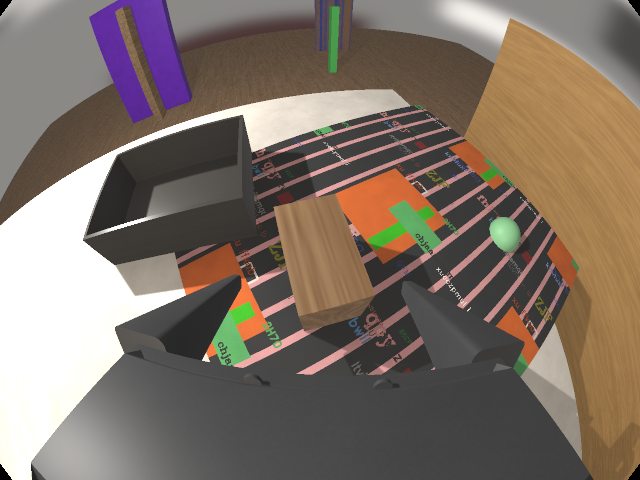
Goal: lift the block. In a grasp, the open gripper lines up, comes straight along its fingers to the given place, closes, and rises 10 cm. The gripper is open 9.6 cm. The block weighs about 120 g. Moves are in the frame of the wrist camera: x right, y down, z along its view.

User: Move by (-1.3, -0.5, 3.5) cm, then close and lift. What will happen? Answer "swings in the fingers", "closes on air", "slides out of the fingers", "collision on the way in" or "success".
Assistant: success
